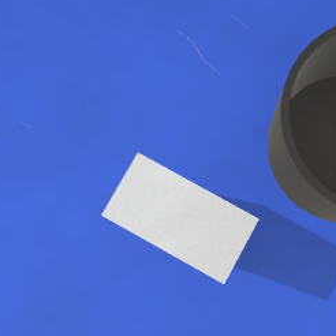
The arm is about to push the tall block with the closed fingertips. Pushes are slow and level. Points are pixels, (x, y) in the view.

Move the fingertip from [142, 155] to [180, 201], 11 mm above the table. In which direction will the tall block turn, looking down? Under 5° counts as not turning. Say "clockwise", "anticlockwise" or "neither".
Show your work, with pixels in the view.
In the view, it goes mostly down.
The center of mass is at [193, 221]. Projected to the push's height, it's at [199, 224].
The push's line passes through the center of mass.
Pushing down, through the center of mass, slides it with almost no turn.
Answer: neither
